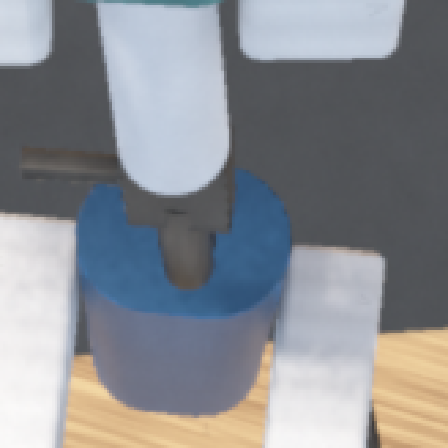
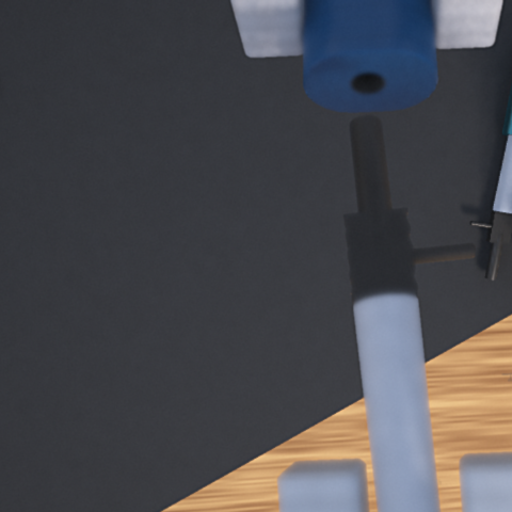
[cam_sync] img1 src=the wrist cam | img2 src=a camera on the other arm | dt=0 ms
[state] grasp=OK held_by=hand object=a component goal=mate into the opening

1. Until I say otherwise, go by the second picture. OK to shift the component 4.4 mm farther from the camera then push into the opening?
No. Tilt the component's back end 4.1 degrees left and 4.6 degrees closer to the camera, pivoting on its tip. Then make that move, and slide it straight in.
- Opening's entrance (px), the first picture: (187, 239)
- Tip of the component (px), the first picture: (188, 266)
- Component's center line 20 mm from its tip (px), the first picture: (175, 152)
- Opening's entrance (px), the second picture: (368, 83)
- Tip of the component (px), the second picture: (365, 123)
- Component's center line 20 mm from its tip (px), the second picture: (384, 290)
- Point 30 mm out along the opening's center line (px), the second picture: (375, 311)
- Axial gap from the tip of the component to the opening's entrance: 8.7 mm
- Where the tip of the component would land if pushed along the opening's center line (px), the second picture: (363, 60)
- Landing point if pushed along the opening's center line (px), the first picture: (186, 296)
